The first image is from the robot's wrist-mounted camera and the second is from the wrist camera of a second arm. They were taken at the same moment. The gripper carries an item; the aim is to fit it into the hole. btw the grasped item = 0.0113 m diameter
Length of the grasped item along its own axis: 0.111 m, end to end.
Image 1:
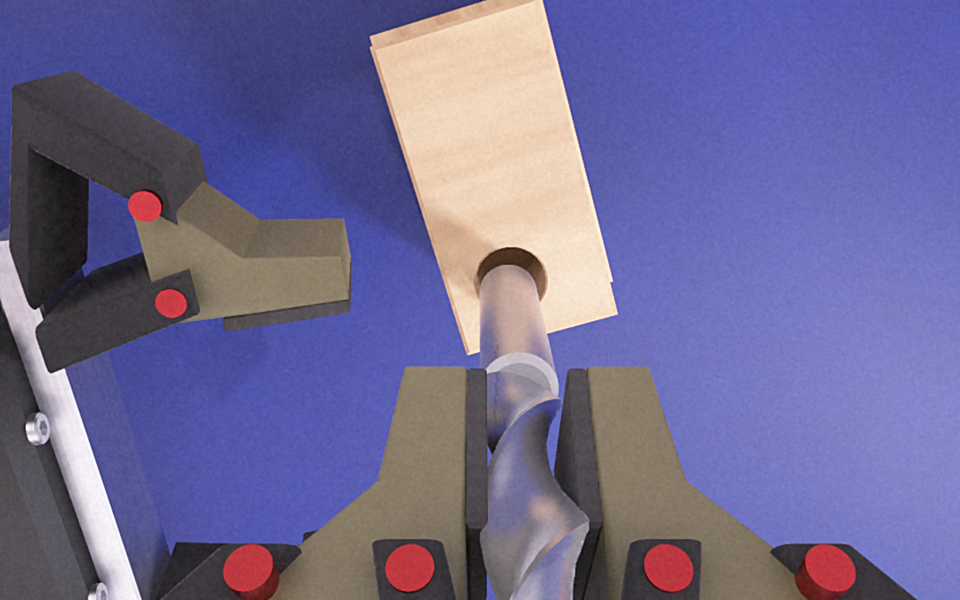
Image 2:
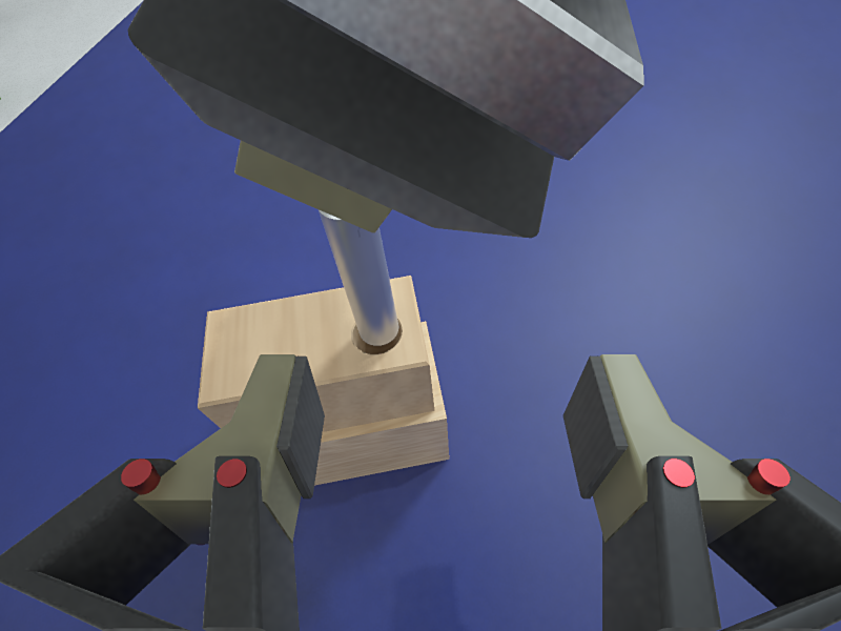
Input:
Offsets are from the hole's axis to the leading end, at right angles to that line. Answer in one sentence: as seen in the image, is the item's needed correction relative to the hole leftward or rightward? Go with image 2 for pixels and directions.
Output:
Its needed correction is leftward.
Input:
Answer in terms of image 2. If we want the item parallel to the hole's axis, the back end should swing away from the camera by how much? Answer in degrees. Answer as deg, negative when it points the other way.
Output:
0
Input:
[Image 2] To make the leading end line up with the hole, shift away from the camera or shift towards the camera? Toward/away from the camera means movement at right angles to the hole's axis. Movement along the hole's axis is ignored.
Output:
away
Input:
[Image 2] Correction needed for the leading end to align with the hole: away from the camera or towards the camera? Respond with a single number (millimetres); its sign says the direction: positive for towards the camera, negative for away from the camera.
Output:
-1.1
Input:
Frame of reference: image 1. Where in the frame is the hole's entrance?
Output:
(510, 281)
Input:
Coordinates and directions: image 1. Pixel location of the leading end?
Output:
(507, 290)
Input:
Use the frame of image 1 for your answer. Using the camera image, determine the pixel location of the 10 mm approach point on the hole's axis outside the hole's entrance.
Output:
(512, 295)
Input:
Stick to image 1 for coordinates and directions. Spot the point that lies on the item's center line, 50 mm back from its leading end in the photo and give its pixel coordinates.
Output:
(519, 392)
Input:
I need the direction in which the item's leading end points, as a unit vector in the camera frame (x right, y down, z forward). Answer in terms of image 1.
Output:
[0.00, -0.30, 0.95]
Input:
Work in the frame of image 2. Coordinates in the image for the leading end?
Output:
(379, 330)
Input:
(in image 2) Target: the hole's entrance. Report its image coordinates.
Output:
(376, 332)
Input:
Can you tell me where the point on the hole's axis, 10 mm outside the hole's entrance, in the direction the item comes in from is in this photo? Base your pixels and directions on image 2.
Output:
(371, 312)
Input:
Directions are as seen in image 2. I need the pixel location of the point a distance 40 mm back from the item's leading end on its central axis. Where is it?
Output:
(353, 231)
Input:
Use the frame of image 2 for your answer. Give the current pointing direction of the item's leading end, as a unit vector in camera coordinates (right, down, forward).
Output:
[0.07, 0.56, 0.83]
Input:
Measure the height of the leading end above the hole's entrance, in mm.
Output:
2.2 mm
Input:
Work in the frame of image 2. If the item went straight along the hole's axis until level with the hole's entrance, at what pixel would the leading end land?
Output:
(380, 334)
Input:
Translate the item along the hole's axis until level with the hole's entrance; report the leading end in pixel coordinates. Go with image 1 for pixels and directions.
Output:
(507, 287)
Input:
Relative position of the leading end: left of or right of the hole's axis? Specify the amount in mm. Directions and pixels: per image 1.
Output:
left, 0.8 mm
